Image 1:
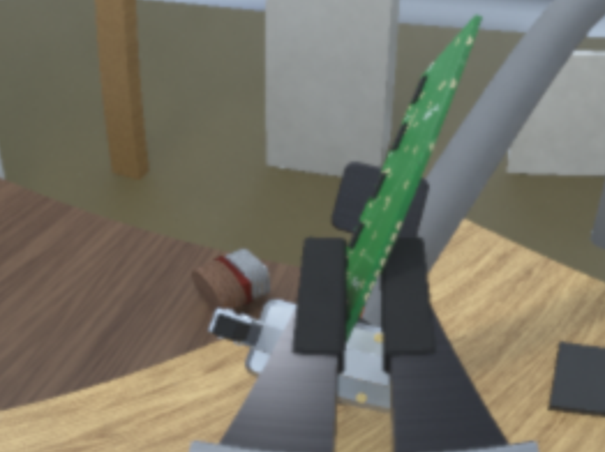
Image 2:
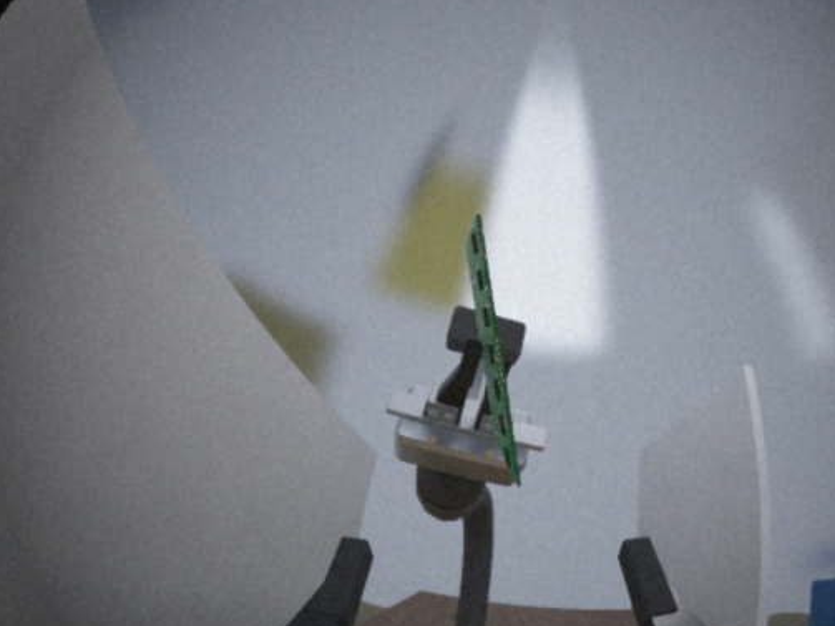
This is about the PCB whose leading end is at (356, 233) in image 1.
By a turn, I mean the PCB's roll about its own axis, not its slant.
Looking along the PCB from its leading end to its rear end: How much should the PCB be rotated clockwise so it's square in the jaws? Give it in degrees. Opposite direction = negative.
24
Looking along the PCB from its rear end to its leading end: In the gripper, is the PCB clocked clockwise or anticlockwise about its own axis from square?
Clockwise
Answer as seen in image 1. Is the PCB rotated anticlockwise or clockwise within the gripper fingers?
Clockwise
